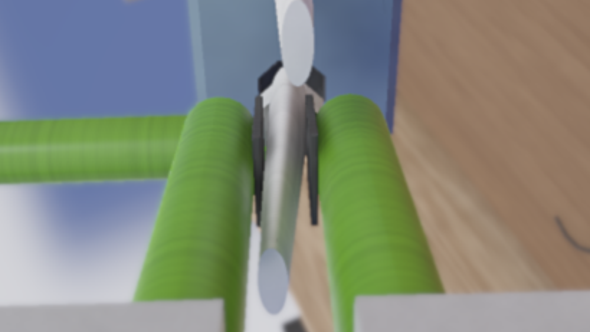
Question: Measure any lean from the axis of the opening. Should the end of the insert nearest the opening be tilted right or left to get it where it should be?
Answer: left

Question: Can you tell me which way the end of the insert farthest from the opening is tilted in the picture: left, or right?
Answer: Left

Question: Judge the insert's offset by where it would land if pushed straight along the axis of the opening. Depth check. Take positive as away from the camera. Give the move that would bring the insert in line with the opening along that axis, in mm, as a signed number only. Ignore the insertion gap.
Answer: +4.0
